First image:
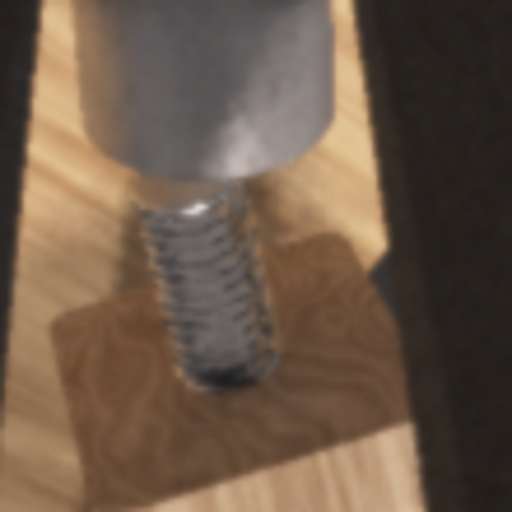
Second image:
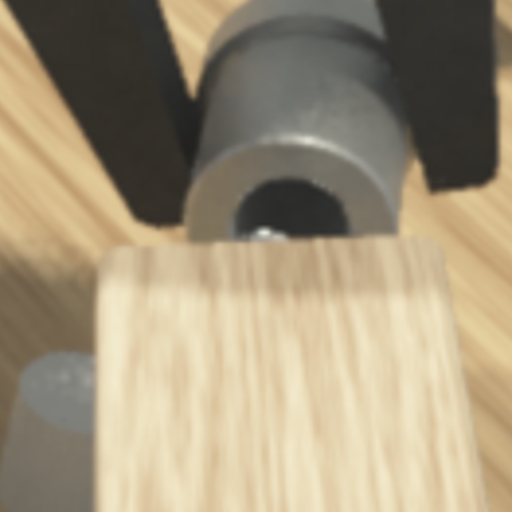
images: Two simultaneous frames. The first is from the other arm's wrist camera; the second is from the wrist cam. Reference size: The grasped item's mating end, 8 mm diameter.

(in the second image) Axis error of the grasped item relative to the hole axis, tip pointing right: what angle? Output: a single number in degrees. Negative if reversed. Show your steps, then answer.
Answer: Tip at (263, 273)
20 mm back along its center line: (276, 423)
If it were straight, that would be at (235, 435)
The difference has a component of 38.4 px right
At about 14.35 px/mm, that's 38.4 / 14.35 = 2.7 mm
Its back end leans asin(2.7 / 20) = 8° that way, so its tip points left
So: -8
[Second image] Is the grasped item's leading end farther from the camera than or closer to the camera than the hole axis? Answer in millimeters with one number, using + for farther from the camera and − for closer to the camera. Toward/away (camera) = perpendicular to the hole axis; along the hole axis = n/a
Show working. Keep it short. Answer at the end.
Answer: The second image: tip at (263, 273), hole at (291, 230)
The first image: tip at (185, 177), hole at (208, 115)
Let g be the gap along the axis, d the offset away from the second image's camera, and s the offset to the right in the second image
s ≈ -1.6 mm
In the second image it looks 3.6 mm out along the axis: 0.56 g + 0.83 d + 0.01 s = 3.6
In the first image it looks 4.1 mm out along the axis: 0.86 g - 0.48 d - 0.17 s = 4.1
Solving: g = 5.0 mm, d = 1.0 mm
So: +1.0
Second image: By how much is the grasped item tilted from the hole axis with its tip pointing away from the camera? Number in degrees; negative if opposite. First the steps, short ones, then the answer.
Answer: If it were straight, the grasped item would be seen about 35° from end-on
It's seen about 31° from end-on
Its back end leans 35 - 31 = 4° closer to the camera, so its tip points farther from the camera
So: +4
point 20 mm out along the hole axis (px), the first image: (222, 357)
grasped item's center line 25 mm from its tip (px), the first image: (255, 465)
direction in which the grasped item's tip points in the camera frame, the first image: [-0.21, -0.91, -0.35]
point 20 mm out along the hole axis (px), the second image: (266, 384)
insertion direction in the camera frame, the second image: [0.10, -0.50, 0.86]
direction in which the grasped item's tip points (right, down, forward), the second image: [-0.05, -0.46, 0.89]
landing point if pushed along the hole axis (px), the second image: (269, 237)
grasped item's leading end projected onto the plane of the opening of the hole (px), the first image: (181, 113)
